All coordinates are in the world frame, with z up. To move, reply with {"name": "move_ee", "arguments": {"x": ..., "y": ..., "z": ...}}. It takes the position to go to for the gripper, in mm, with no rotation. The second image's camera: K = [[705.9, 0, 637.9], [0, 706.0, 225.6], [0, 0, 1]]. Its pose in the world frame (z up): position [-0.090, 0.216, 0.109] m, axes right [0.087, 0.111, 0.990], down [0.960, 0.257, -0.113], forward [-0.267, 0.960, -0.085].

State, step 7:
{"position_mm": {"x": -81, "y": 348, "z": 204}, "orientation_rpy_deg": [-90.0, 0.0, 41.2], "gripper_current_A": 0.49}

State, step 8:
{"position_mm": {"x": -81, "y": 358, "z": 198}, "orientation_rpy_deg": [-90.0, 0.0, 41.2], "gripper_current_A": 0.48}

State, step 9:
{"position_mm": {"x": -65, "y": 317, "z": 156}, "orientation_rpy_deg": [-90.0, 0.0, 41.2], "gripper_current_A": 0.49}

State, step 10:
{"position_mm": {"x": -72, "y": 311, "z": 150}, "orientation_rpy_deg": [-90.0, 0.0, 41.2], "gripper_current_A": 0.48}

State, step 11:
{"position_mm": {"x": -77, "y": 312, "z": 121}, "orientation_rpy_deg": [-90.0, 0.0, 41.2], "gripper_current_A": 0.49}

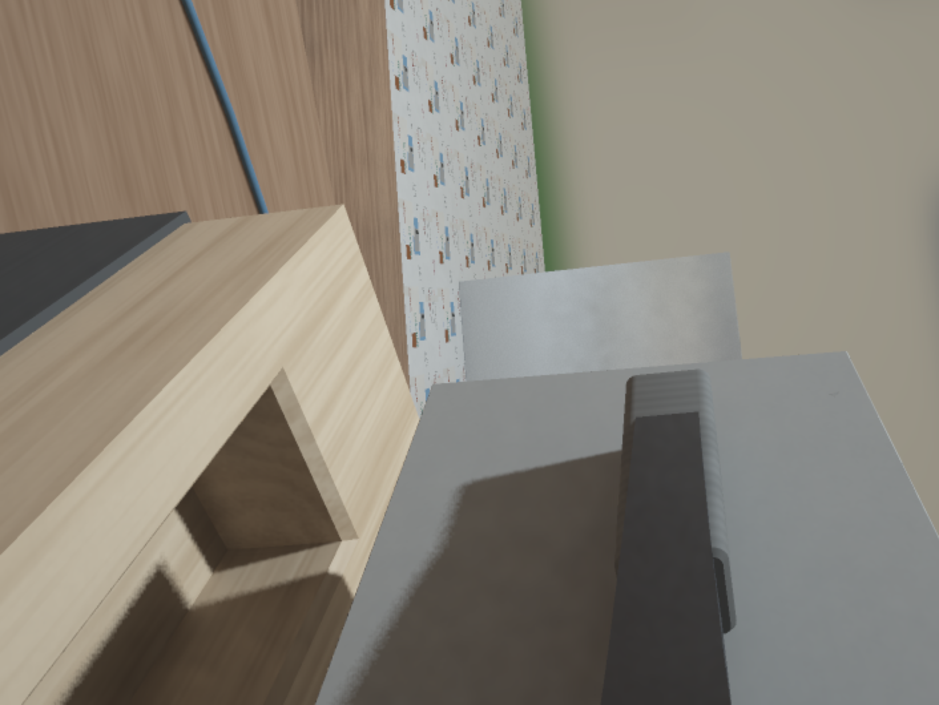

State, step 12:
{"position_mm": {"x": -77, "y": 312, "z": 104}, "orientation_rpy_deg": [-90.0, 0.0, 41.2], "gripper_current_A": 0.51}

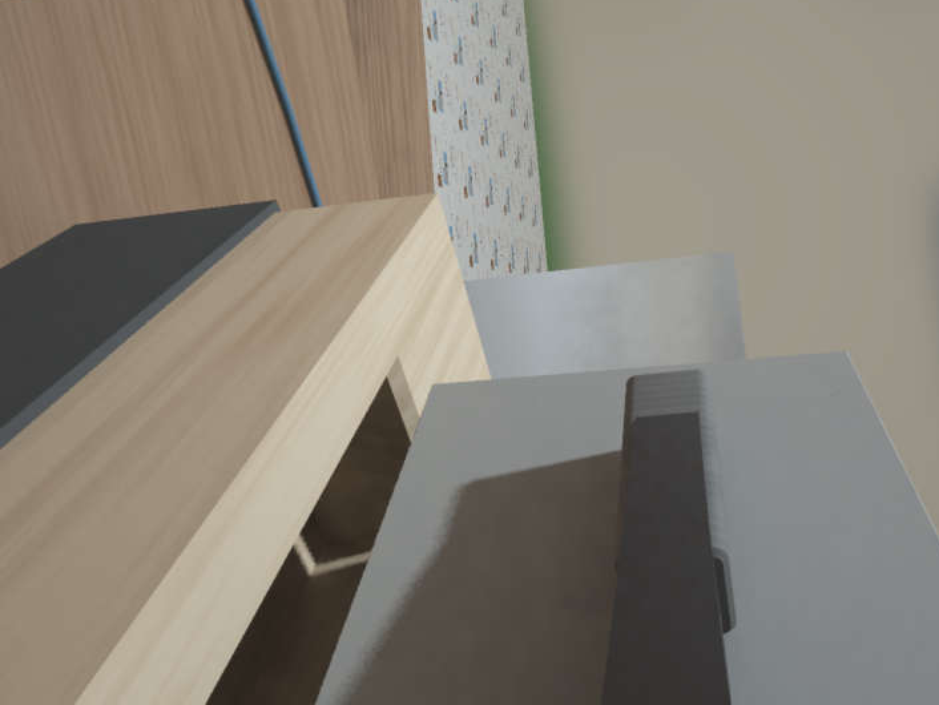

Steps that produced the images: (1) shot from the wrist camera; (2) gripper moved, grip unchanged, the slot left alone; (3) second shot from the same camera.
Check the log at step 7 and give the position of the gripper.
{"x": -81, "y": 348, "z": 204}

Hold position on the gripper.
{"name": "move_ee", "arguments": {"x": -77, "y": 312, "z": 104}}
